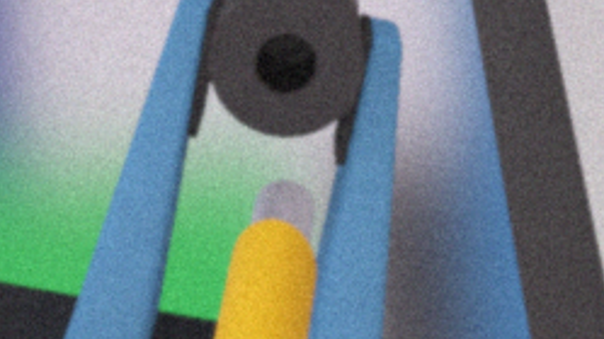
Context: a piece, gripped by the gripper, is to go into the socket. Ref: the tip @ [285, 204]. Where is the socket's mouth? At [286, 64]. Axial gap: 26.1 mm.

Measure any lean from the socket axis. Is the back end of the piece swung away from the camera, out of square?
Yes
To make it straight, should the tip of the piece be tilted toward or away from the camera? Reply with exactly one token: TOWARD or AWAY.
AWAY
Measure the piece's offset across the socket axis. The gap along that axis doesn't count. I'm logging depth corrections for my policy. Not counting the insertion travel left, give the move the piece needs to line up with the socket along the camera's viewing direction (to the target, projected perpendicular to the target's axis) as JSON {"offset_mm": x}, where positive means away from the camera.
{"offset_mm": -10}
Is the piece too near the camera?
No
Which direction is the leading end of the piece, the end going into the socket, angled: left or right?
right
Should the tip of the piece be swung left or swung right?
It should be swung left.
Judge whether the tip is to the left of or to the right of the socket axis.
right
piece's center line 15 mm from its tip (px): [273, 272]
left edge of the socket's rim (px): [256, 62]
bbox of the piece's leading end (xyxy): [255, 178, 314, 229]
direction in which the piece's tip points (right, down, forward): [0.05, -0.45, 0.89]
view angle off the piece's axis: 31°
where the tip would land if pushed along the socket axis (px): [291, 133]
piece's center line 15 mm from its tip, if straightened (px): [281, 255]
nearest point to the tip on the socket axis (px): [279, 126]
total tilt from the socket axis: 9°
